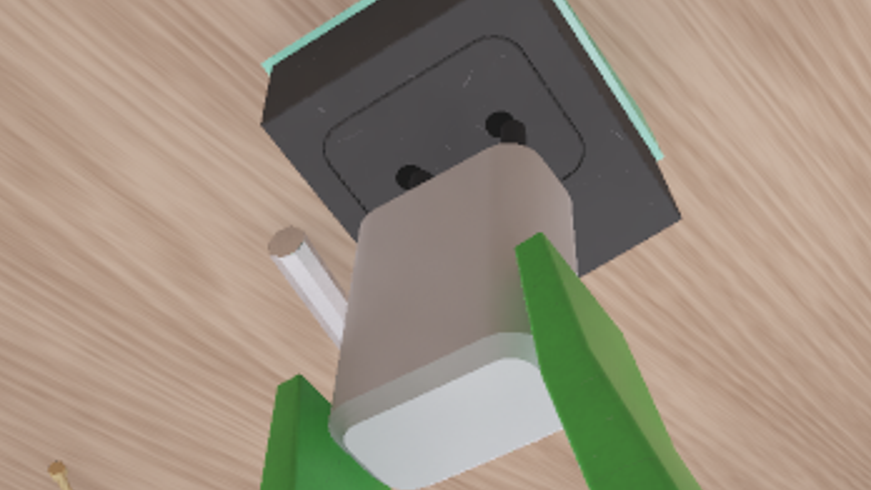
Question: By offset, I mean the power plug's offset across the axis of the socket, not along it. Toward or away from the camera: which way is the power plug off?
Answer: Toward the camera
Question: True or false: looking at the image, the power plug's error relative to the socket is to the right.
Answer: True
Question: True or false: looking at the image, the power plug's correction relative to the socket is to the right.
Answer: False
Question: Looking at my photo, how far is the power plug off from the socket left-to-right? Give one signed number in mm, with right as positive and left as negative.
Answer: +2.1 mm
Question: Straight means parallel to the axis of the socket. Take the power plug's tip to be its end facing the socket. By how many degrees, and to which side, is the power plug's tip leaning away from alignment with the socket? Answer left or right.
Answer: 6 degrees, right
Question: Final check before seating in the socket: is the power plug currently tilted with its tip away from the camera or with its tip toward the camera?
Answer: It is tilted with its tip 4° toward the camera.
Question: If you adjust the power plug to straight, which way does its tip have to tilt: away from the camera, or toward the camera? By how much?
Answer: Away from the camera, 4 degrees
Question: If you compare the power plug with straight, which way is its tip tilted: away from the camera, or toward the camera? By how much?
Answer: Toward the camera, 4 degrees
